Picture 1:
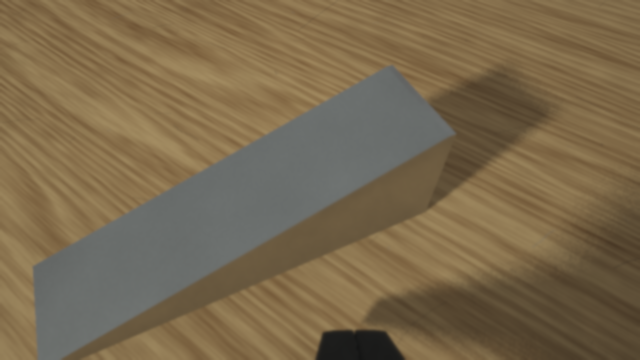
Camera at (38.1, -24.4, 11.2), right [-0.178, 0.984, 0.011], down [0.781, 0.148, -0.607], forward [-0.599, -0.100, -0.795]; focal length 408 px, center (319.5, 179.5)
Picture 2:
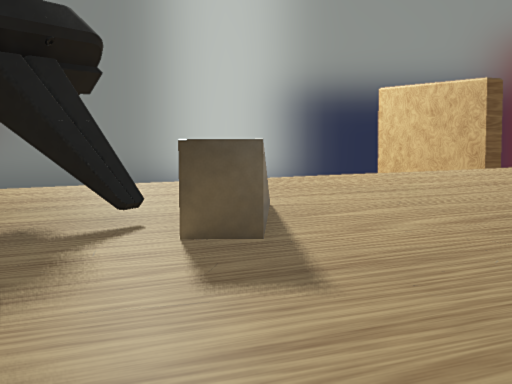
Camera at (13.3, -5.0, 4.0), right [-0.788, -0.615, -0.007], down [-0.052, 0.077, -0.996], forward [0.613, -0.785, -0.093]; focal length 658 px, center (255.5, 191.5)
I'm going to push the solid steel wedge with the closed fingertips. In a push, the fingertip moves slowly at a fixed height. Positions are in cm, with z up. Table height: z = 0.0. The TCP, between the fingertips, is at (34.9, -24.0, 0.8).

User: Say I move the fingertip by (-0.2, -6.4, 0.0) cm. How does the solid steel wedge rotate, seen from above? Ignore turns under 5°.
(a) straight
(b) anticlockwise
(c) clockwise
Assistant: c

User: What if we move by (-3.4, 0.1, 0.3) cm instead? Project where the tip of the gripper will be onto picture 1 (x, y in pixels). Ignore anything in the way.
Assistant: (373, 217)

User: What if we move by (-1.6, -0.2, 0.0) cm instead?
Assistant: (355, 277)

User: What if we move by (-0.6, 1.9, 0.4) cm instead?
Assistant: (436, 320)
